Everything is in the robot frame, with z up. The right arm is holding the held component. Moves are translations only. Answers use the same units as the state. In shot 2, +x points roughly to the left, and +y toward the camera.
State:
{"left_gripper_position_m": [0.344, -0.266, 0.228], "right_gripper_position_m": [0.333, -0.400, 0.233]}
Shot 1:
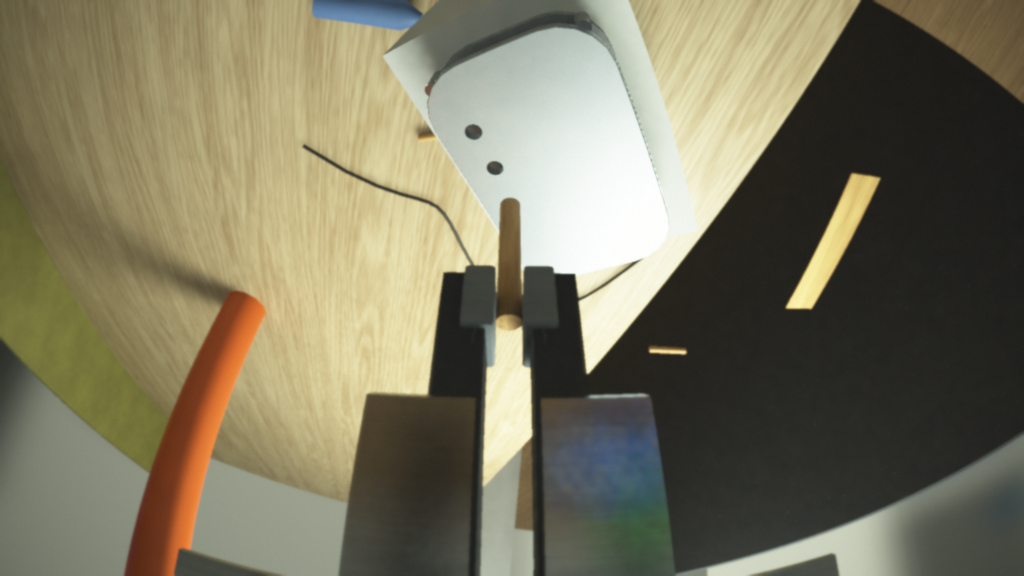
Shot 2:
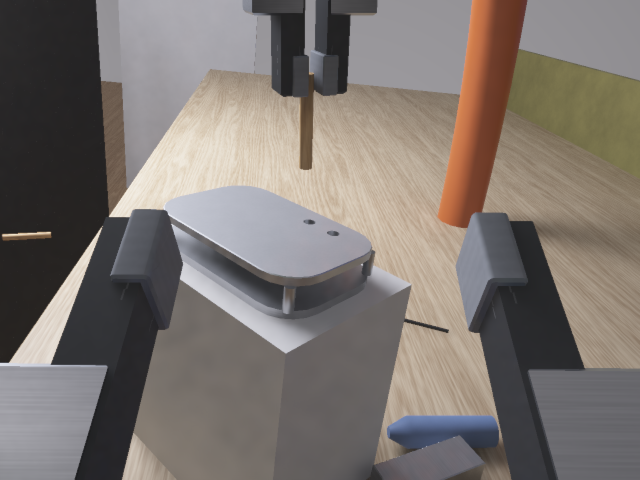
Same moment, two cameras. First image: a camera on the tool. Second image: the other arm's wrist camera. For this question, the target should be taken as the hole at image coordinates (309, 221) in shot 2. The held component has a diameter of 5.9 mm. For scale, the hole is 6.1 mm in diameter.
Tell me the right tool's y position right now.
-0.400
